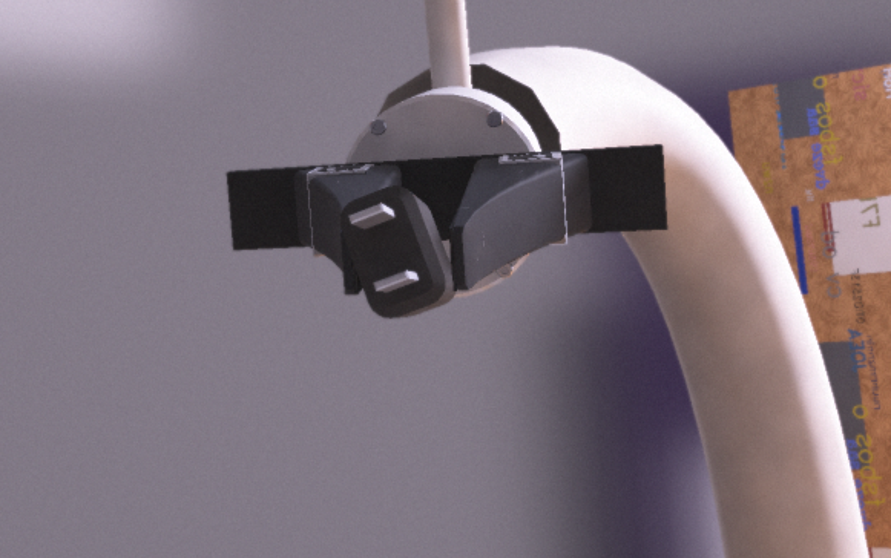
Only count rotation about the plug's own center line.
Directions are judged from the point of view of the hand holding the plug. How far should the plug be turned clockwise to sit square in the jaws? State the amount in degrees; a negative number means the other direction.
-18.0
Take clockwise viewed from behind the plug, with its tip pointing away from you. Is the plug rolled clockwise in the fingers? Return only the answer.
Yes
